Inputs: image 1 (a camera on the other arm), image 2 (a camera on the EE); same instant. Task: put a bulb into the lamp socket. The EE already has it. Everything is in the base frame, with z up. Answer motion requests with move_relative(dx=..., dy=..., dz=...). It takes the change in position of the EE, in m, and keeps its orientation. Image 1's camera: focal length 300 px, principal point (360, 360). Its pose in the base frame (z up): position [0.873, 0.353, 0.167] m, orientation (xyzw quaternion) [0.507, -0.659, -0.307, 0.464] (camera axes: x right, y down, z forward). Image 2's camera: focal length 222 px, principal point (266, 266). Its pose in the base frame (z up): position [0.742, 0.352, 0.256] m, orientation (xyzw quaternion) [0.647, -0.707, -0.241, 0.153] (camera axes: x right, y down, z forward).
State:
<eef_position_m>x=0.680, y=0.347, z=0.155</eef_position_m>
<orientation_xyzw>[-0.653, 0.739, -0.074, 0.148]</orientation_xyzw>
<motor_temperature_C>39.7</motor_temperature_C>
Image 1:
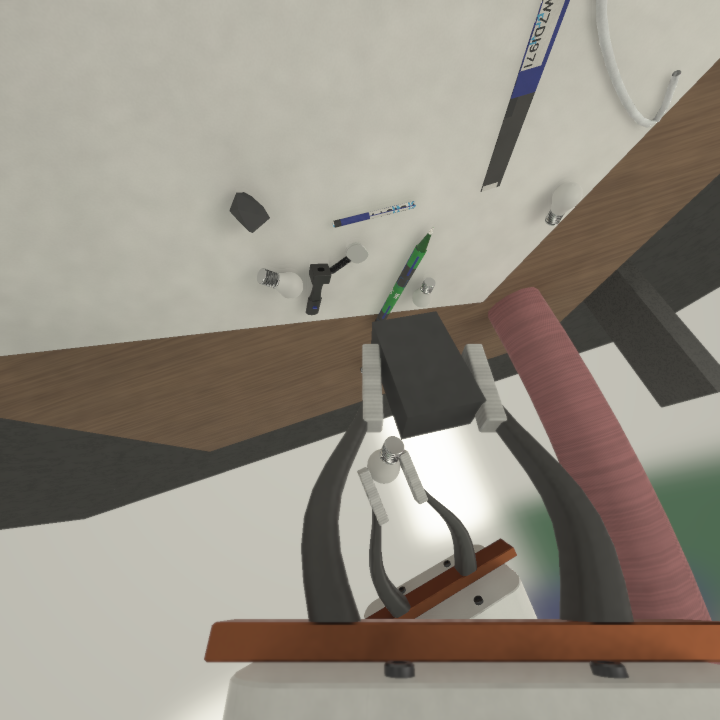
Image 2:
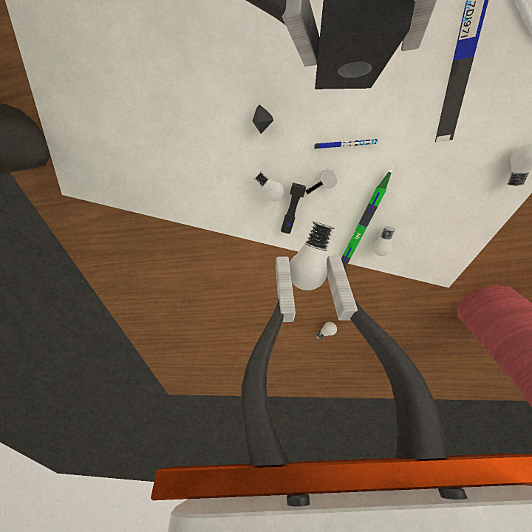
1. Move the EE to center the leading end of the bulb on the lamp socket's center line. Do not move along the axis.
move_relative(dx=-0.001, dy=-0.004, dz=-0.002)

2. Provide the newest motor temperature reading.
39.7 C
